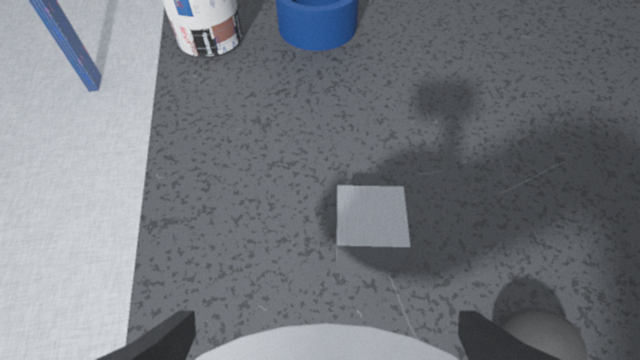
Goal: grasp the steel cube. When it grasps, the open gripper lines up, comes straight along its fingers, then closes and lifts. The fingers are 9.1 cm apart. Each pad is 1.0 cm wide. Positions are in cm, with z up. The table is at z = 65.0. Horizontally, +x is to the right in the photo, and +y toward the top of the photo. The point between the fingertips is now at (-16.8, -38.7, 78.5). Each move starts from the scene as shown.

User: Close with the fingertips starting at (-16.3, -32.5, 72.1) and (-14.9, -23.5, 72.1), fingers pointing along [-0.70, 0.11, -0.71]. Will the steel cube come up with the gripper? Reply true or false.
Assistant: false

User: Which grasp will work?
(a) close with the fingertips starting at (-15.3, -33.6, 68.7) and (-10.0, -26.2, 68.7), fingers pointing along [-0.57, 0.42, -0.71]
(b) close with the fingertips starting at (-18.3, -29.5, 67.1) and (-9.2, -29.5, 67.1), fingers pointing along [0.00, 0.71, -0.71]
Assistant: (b)

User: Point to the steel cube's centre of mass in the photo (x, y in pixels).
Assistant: (368, 230)

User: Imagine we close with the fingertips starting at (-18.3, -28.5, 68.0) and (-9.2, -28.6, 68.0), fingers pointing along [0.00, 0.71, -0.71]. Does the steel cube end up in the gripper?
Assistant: Yes

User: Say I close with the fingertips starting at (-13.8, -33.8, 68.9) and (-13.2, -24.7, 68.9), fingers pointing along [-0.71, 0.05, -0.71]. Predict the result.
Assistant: It's held firmly, and lifts cleanly.
